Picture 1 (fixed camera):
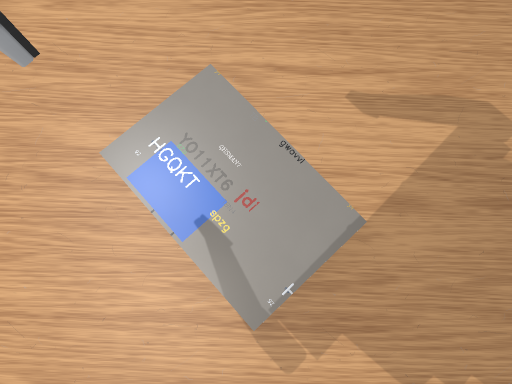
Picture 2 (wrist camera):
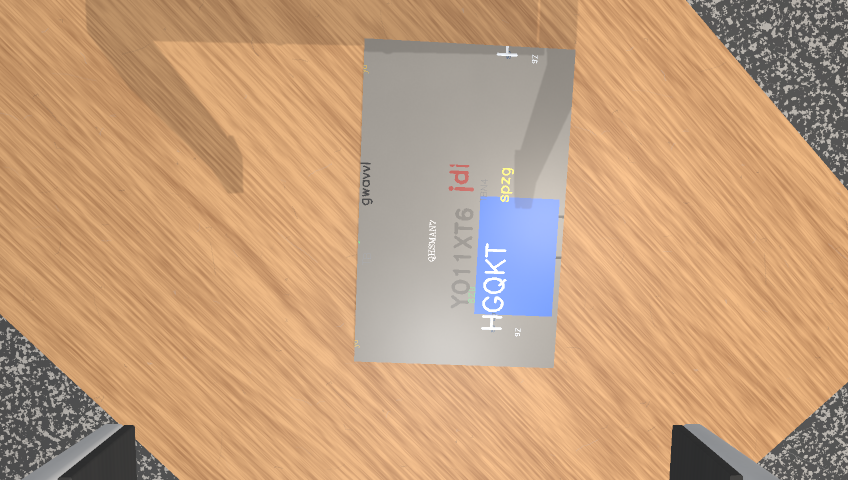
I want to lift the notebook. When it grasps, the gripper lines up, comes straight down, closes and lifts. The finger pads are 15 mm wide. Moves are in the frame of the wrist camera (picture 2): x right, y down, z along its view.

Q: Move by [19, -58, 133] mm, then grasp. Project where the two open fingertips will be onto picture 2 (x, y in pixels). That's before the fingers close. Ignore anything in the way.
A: [344, 208] and [568, 211]

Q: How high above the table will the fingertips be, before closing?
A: 6 mm

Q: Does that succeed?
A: Yes

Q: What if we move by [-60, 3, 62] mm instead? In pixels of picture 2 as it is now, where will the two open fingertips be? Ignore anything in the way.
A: [65, 383] and [393, 383]

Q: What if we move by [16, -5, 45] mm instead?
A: [285, 372] and [648, 373]

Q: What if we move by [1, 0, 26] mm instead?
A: [202, 412] and [621, 412]
